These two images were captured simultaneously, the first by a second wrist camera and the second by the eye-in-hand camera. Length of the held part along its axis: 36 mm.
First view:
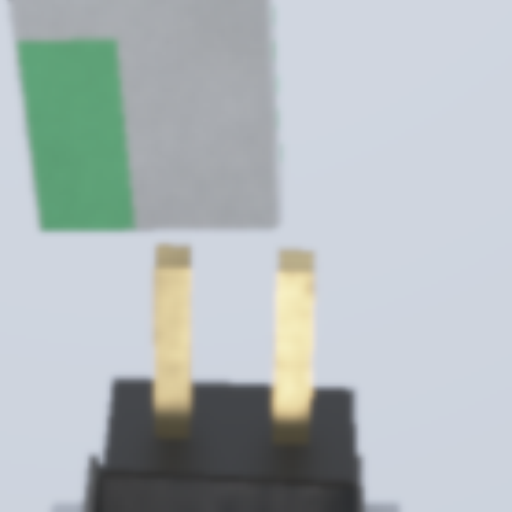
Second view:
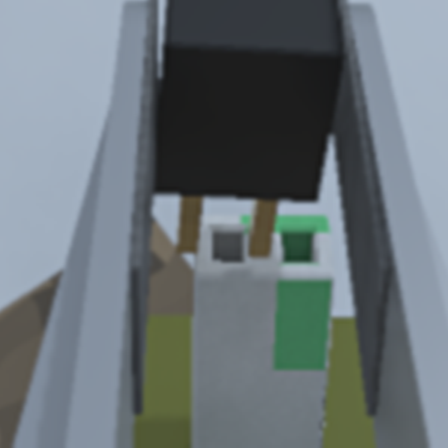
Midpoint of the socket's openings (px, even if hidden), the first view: (161,193)
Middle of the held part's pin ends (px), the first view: (234,258)
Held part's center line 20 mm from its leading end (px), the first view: (230,492)
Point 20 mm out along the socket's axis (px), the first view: (181,412)
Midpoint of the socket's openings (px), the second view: (263,243)
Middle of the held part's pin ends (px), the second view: (222,245)
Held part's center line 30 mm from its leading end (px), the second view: (248,54)
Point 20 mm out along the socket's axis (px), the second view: (268,112)
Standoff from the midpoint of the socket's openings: 0.0032 m
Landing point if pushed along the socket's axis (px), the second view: (222,265)
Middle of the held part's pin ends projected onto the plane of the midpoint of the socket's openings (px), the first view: (231,220)
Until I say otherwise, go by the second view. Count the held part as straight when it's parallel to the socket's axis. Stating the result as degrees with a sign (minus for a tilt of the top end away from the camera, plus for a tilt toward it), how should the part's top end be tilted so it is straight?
-4°
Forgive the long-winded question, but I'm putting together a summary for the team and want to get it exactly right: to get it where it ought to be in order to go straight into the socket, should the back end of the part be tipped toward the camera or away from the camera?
Away
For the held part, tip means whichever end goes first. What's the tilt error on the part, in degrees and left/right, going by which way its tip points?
4° left
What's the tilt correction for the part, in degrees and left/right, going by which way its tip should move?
4° right
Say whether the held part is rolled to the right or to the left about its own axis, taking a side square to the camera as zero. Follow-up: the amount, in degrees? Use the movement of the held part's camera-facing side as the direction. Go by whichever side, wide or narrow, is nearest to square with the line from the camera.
Right, 8°
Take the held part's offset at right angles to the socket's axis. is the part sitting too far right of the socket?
no
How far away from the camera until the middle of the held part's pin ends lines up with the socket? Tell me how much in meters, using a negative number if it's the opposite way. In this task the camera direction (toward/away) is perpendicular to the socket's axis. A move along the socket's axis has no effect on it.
0.0029
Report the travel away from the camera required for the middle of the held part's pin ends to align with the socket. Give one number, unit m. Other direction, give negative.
0.0029
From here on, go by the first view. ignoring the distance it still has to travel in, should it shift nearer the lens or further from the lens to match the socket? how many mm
further from the lens, 3.1 mm
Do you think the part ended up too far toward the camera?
Yes
